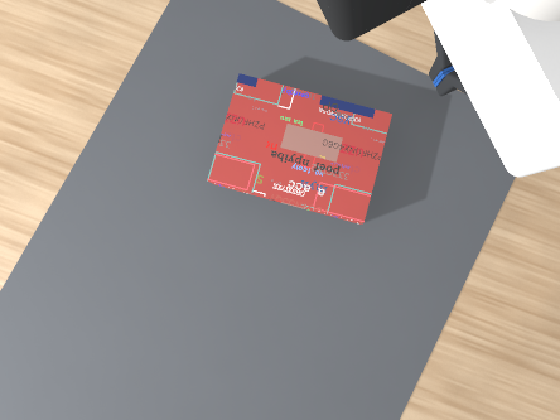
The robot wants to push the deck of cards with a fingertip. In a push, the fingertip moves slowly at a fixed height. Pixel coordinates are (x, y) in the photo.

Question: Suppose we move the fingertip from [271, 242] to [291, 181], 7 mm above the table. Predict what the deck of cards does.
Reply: It slides along with almost no turn.
